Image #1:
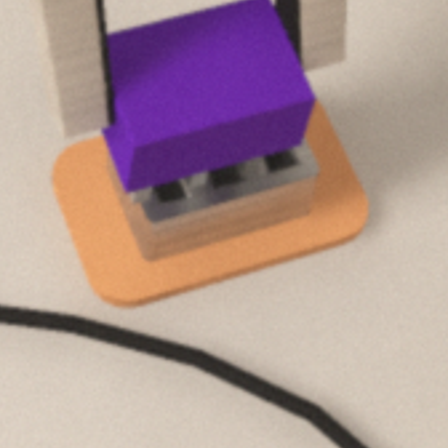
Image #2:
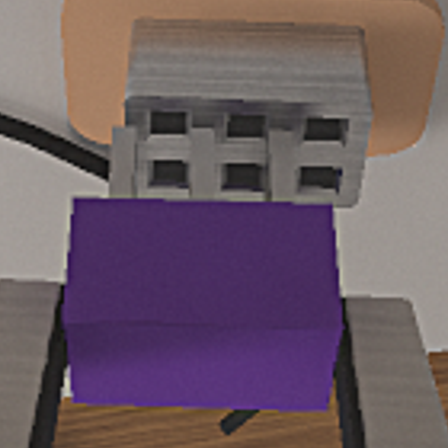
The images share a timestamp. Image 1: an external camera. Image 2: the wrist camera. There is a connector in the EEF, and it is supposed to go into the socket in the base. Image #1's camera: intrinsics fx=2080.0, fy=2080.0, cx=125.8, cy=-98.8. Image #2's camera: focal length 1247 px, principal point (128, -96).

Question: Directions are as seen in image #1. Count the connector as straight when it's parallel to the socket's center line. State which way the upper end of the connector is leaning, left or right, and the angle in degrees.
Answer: Right, 2.8 degrees

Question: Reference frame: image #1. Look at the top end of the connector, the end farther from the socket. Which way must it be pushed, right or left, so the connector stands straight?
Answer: Left

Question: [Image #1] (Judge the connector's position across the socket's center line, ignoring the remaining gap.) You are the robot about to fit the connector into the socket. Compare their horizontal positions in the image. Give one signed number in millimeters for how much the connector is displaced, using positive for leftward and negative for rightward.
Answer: +6.0 mm

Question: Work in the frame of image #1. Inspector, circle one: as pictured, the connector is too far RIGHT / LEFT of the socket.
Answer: Left

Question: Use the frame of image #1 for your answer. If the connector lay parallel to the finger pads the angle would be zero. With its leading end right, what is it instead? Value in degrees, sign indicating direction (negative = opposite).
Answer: -1.3

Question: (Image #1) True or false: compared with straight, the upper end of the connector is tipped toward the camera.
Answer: True

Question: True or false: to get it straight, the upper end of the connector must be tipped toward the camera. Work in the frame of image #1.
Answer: False

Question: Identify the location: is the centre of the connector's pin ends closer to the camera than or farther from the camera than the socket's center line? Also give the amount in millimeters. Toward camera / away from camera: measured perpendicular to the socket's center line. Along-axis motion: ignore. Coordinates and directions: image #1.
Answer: 3.4 mm closer

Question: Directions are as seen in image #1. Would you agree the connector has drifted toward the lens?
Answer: Yes
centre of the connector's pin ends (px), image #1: (183, 154)
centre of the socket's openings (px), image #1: (213, 146)
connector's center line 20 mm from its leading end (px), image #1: (194, 105)
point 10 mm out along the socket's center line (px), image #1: (217, 120)
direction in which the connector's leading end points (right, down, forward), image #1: [-0.09, 0.58, 0.81]
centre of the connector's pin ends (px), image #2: (201, 157)
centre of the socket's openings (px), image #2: (244, 153)
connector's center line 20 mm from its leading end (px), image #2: (200, 272)
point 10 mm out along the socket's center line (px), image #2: (244, 206)
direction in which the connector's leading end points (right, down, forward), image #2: [0.05, -0.70, 0.72]
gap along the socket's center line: 1.0 mm
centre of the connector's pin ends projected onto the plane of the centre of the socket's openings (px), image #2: (201, 152)
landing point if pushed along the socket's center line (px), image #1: (183, 156)

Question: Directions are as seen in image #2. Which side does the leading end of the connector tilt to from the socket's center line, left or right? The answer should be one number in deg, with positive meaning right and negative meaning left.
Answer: -1.3
